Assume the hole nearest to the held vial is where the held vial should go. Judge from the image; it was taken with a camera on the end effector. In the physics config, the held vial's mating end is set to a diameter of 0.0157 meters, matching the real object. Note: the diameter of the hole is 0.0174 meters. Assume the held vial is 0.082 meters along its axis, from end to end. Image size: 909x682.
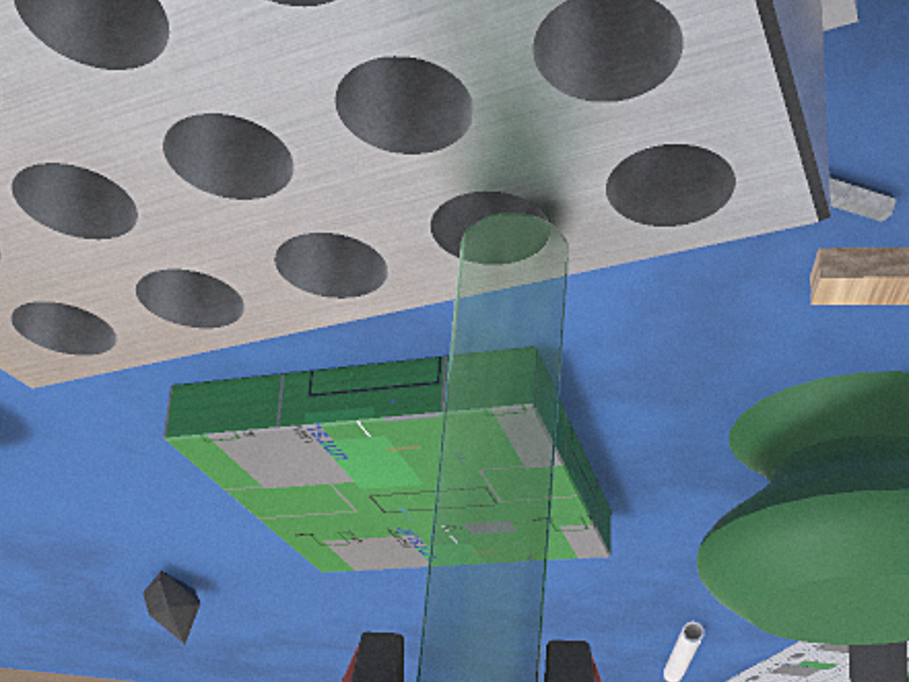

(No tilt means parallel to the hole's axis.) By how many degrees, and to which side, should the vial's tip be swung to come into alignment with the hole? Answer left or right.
2 degrees, left
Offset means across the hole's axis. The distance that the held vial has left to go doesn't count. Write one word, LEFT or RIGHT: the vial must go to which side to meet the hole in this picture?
LEFT
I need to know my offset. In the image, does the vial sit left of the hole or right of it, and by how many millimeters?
Right of it, 4 mm
